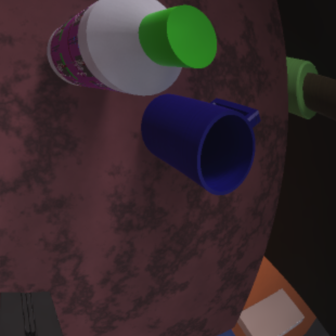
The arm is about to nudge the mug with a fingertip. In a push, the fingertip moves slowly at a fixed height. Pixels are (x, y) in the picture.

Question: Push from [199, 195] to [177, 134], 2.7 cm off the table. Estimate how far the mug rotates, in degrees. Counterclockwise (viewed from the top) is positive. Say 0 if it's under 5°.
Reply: -54
